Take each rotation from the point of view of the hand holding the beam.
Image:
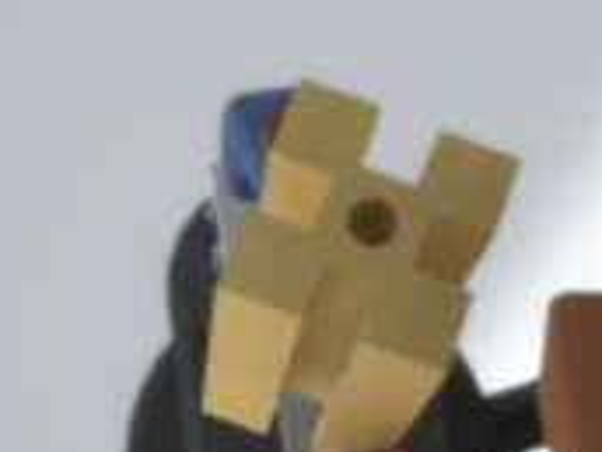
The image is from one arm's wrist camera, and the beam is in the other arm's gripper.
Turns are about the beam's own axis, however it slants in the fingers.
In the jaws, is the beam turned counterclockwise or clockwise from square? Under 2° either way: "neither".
counterclockwise

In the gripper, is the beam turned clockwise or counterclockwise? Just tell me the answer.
counterclockwise
